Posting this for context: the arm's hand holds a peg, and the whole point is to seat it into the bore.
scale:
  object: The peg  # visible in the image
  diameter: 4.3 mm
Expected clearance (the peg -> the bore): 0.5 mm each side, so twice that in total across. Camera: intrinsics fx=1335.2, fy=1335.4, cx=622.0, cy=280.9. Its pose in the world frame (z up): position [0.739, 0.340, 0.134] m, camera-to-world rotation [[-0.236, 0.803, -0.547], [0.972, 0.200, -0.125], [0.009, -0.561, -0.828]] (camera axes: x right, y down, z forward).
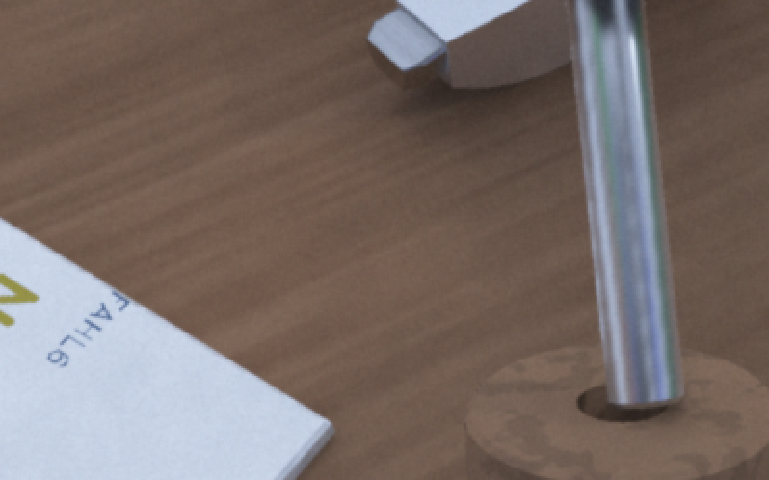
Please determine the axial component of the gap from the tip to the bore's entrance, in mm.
1 mm
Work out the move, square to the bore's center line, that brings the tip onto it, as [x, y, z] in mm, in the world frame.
[-1.0, -1.6, -1.0]
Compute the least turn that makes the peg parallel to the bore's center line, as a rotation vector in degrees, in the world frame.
[-9, 17, -3]
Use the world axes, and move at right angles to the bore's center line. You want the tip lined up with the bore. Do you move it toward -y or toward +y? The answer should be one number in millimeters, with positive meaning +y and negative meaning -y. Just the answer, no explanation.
-2
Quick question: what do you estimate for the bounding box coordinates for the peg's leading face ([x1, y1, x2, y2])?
[609, 397, 685, 410]
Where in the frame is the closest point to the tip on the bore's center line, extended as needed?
(622, 390)
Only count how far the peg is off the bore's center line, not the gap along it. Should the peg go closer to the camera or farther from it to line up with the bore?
Farther
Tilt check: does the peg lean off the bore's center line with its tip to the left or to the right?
Right
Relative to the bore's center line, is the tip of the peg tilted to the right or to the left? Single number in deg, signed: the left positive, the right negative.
-6
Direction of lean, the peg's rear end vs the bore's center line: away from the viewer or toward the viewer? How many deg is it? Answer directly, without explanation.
Away, 18°
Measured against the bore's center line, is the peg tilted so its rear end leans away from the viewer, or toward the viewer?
Away
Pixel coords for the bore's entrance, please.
(622, 401)
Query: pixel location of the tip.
(647, 403)
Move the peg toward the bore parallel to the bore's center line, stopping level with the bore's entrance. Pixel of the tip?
(646, 415)
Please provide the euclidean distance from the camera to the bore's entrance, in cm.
7.6 cm
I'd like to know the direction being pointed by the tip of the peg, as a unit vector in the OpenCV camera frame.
[0.10, 0.99, 0.04]
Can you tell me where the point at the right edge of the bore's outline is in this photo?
(668, 402)
